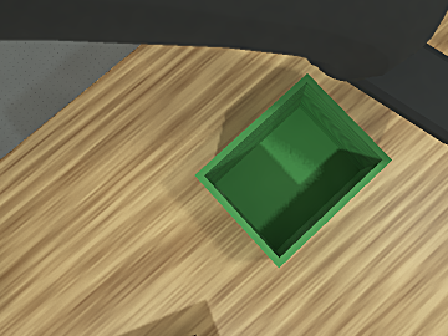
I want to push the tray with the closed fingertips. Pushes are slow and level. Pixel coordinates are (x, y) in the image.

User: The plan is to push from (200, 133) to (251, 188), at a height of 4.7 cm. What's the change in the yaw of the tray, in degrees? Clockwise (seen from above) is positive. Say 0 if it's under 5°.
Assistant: -31
